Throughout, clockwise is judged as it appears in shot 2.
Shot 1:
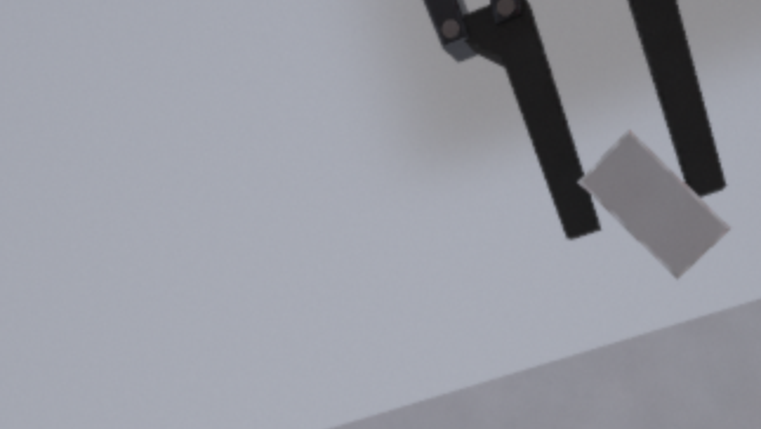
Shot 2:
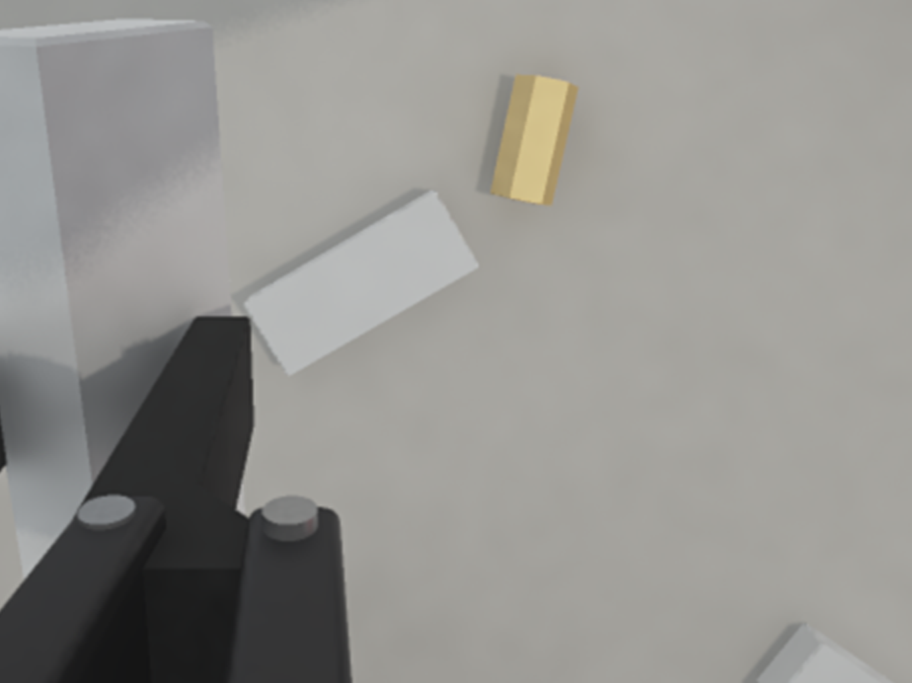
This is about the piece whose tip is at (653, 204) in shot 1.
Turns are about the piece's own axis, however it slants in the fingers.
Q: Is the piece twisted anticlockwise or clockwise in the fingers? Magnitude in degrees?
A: 27° clockwise

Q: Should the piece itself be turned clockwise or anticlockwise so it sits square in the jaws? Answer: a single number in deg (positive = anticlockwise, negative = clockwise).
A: 27
